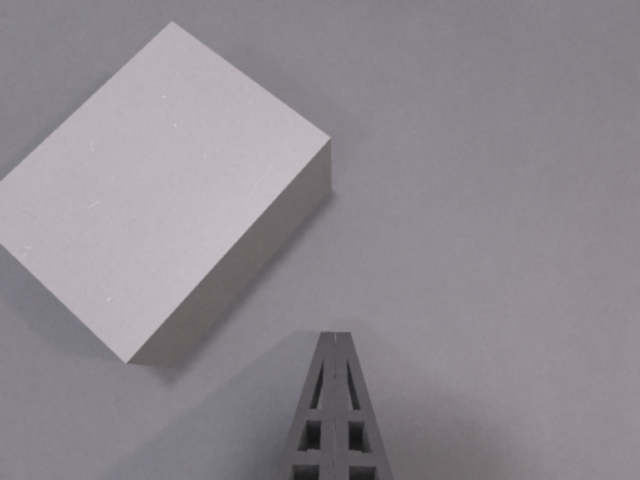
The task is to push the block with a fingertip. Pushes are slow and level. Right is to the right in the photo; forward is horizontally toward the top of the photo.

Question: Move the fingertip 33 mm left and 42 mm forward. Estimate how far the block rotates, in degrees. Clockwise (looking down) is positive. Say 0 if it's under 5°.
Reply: -25
